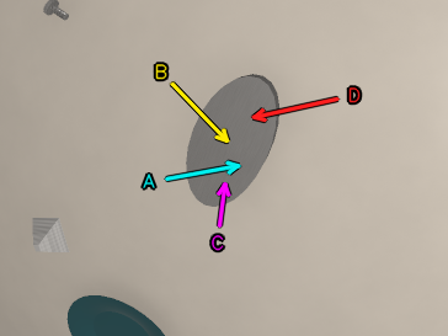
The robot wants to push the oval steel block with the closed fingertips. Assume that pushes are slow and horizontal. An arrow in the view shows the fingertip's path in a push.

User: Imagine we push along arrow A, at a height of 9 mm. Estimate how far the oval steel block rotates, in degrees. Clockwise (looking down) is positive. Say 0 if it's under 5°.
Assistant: -28
